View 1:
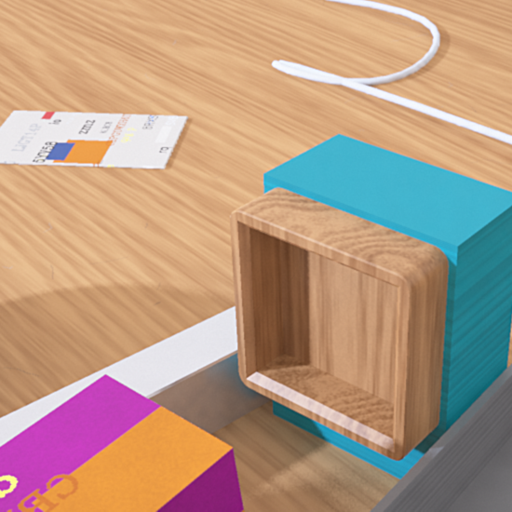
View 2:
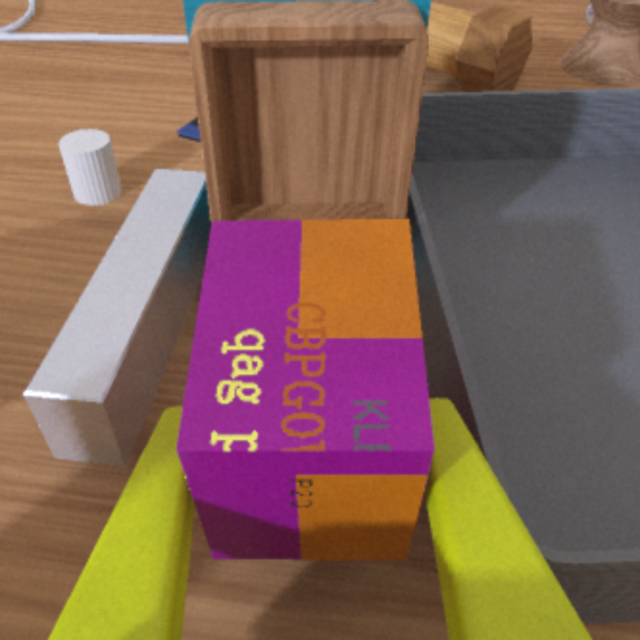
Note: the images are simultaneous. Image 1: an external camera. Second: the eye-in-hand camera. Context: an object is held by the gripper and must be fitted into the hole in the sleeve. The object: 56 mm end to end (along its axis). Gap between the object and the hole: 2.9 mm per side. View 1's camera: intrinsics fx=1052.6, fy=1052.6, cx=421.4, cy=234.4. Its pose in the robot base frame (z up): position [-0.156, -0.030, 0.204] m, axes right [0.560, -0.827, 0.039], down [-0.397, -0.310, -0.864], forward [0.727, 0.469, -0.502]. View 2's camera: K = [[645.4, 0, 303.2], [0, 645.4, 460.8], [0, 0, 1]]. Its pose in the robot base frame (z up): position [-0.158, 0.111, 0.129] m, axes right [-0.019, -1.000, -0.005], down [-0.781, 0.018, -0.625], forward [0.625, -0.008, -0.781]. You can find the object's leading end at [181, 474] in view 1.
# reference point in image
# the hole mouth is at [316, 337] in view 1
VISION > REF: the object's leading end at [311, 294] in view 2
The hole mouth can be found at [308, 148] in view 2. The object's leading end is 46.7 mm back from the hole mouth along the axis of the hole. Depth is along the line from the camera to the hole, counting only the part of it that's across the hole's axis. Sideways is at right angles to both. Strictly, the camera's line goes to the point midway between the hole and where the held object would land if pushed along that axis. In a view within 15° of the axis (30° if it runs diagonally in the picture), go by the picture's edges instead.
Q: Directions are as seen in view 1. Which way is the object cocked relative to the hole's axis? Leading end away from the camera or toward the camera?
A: toward

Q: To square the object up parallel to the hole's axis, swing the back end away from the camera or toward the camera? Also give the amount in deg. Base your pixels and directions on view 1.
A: toward, 5°

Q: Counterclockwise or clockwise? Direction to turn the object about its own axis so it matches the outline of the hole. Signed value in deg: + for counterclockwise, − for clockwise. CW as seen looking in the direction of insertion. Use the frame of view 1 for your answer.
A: -1

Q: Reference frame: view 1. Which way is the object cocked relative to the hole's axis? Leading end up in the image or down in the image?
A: up

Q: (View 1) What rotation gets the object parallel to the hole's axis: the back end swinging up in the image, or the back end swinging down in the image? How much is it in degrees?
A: up, 2°

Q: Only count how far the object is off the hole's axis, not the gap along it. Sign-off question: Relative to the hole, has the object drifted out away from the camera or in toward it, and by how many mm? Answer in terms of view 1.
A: Out away from the camera, 8.5 mm

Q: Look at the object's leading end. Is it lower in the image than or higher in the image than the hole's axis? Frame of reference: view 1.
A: lower

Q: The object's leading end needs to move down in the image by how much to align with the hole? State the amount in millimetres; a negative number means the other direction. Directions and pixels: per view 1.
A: -6.7
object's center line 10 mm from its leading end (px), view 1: [146, 503]
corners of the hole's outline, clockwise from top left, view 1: [243, 230], [392, 291], [388, 443], [251, 375]
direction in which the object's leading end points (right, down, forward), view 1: [0.59, -0.46, 0.66]
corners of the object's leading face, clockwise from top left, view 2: [212, 220], [409, 218], [391, 354], [234, 355]
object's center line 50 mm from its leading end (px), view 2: [307, 483]
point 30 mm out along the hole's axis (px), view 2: [312, 210]
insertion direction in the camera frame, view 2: [-0.02, -0.78, 0.62]
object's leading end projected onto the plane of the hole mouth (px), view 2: [307, 188]
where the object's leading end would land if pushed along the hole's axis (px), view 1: [315, 371]
